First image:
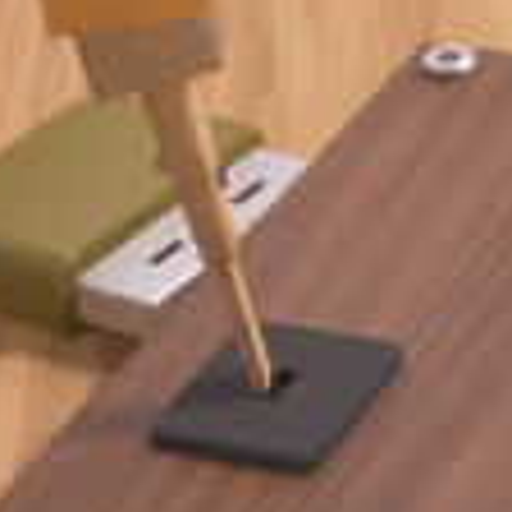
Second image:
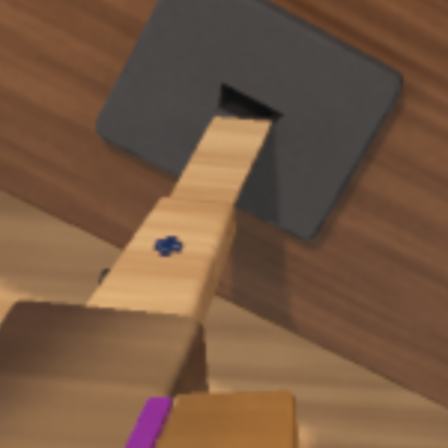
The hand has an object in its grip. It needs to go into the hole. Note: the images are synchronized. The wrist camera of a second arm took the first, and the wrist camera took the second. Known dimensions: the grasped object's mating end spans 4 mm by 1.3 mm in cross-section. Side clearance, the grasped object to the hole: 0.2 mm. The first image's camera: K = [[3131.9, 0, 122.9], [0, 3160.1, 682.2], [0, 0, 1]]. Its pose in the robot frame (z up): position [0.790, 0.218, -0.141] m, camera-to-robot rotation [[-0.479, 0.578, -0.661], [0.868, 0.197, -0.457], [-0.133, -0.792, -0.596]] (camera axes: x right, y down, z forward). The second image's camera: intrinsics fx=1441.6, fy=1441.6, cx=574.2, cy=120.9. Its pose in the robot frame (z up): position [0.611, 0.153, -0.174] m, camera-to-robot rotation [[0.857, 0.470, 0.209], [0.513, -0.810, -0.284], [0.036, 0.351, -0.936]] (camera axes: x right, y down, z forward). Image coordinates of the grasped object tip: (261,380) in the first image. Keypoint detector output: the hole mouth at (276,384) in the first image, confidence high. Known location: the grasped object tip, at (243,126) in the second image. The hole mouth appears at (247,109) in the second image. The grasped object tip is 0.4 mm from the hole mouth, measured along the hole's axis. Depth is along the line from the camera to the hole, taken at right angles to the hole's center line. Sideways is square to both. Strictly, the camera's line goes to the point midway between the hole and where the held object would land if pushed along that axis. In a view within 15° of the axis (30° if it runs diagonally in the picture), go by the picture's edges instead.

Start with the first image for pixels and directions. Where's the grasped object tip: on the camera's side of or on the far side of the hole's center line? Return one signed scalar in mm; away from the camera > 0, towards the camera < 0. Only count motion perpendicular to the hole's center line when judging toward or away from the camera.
0
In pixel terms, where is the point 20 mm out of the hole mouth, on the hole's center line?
(248,150)
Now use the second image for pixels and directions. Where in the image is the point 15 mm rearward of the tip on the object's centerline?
(179,252)
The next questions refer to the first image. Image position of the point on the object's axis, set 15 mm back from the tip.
(206,205)
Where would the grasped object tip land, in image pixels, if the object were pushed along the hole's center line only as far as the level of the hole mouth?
(262,384)
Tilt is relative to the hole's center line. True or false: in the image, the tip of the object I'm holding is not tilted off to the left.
True
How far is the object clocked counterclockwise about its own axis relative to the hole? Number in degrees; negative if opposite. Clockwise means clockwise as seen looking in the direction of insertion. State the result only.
27
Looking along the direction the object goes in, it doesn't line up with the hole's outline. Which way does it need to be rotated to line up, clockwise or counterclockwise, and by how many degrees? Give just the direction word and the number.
clockwise 27
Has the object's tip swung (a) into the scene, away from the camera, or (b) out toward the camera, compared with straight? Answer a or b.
b
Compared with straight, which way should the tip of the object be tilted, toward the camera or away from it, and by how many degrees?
Away from the camera, 5°
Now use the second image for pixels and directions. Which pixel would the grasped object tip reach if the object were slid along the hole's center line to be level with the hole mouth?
(244,124)
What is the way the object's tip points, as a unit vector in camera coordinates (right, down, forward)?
[0.06, -0.50, 0.86]
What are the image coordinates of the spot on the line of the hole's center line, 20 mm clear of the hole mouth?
(183,232)
